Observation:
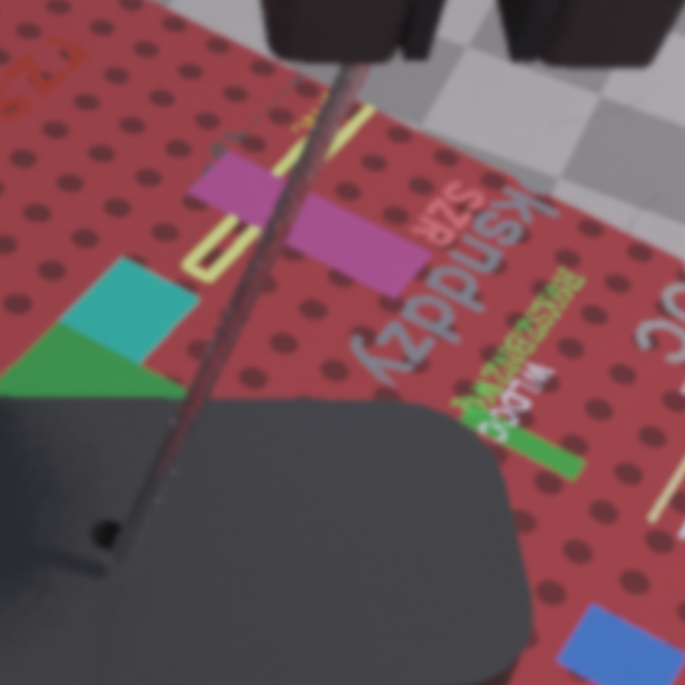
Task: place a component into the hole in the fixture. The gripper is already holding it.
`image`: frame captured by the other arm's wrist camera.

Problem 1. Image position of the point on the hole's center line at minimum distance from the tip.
(109, 527)
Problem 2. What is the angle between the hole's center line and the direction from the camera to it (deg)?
38 degrees
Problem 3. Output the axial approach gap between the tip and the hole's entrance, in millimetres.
1.1 mm
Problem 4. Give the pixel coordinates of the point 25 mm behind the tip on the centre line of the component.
(207, 373)
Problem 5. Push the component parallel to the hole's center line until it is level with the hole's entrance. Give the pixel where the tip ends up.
(113, 574)
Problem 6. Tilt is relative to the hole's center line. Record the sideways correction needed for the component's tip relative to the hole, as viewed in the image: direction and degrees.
Right, 13°
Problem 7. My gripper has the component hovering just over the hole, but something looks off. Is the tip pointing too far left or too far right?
Too far left.
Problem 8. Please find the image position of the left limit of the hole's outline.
(89, 532)
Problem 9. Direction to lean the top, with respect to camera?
Toward the camera.
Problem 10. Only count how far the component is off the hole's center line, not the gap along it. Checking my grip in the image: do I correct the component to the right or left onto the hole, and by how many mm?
Left, 0.8 mm
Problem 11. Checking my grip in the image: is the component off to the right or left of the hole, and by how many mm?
Right, 0.8 mm
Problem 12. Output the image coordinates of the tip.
(114, 566)
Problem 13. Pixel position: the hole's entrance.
(109, 534)
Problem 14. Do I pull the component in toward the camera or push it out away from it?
Push it out away from the camera, 4.4 mm.
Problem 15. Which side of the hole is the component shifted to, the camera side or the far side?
The camera side, 4.4 mm.
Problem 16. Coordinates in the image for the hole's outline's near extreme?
(107, 550)
